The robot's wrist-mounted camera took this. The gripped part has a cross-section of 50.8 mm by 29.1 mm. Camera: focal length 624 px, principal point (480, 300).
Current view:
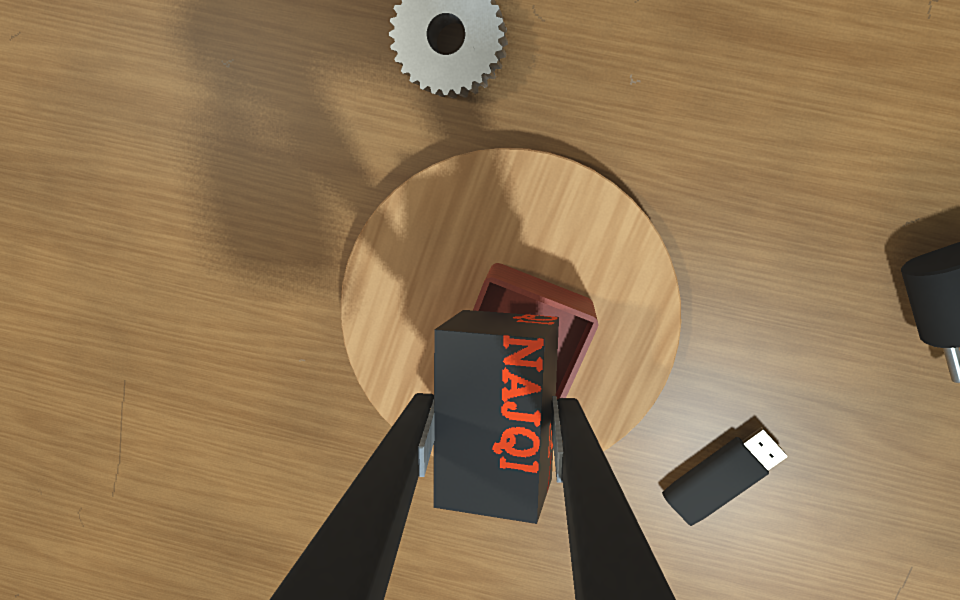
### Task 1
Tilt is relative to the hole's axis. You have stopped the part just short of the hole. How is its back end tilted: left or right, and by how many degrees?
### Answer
Left, 9°

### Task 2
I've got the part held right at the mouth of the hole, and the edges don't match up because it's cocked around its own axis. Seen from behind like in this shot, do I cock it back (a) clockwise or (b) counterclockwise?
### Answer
a

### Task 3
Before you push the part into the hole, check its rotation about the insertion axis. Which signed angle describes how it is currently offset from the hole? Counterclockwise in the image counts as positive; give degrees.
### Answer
+20°

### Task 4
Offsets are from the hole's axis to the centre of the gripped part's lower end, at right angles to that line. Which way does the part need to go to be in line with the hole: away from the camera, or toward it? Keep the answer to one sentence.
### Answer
It needs to go away from the camera.

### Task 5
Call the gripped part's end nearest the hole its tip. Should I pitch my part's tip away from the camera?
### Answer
No.
